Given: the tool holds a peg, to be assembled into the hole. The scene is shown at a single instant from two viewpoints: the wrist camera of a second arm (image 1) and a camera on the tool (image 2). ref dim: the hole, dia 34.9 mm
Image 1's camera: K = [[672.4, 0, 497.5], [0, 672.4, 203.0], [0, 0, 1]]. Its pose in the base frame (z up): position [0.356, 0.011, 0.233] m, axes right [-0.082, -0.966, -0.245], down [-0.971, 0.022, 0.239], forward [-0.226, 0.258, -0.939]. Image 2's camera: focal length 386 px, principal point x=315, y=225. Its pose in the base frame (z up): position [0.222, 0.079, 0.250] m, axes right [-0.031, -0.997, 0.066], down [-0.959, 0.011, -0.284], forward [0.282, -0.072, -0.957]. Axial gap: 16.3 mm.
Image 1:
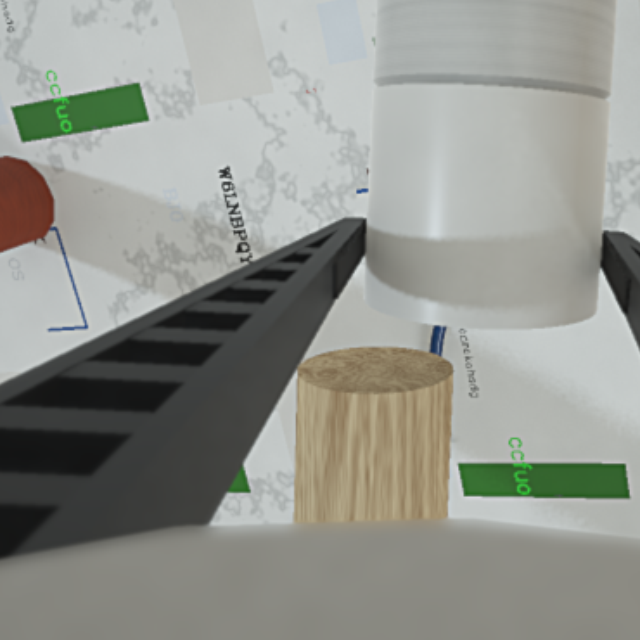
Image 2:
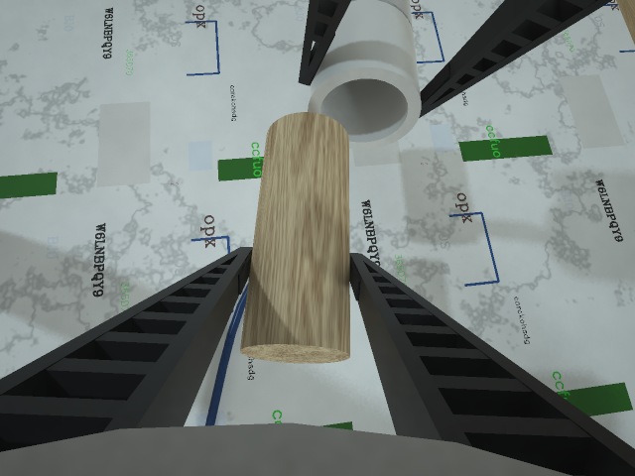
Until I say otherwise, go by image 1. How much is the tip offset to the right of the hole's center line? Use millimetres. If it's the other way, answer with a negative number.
-20.0

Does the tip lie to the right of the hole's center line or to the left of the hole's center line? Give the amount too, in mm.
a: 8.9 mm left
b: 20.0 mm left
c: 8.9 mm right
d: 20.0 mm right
b

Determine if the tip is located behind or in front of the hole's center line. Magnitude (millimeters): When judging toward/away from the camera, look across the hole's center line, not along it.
Behind, 7.8 mm

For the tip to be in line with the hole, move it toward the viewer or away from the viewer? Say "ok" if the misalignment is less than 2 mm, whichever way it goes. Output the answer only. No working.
Toward
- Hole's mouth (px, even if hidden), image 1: x=481, y=300
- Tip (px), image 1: x=377, y=367
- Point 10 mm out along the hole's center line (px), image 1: x=478, y=350
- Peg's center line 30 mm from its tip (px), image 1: x=372, y=509
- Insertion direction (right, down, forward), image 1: [0.05, -1.00, -0.06]
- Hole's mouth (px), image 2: x=363, y=113
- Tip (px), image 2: x=307, y=142
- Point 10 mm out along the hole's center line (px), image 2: x=363, y=132
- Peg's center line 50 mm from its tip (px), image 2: x=300, y=264
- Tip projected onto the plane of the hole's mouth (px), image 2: x=310, y=110
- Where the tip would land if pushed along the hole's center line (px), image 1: x=380, y=288
